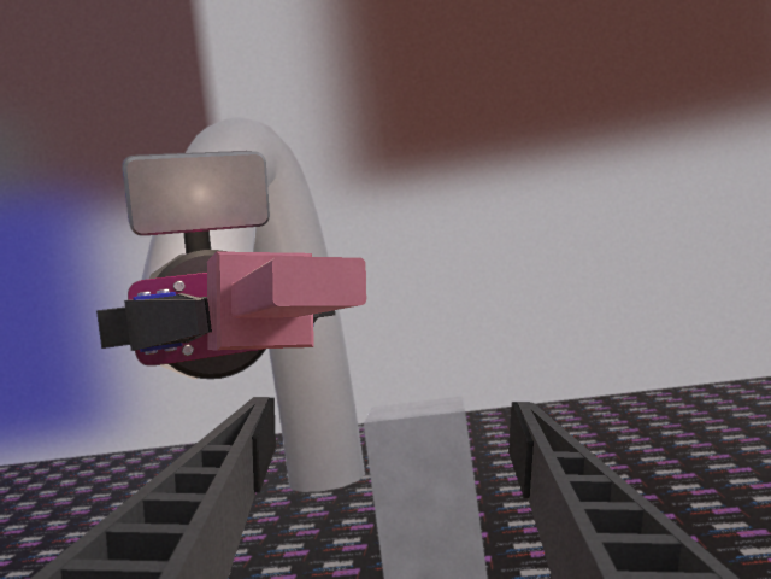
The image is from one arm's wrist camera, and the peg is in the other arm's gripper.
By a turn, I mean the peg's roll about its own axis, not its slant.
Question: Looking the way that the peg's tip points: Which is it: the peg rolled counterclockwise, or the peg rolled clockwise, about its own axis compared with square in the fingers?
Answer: Counterclockwise
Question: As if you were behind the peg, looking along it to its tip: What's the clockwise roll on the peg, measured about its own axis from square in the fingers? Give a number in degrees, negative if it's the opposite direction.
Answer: -7
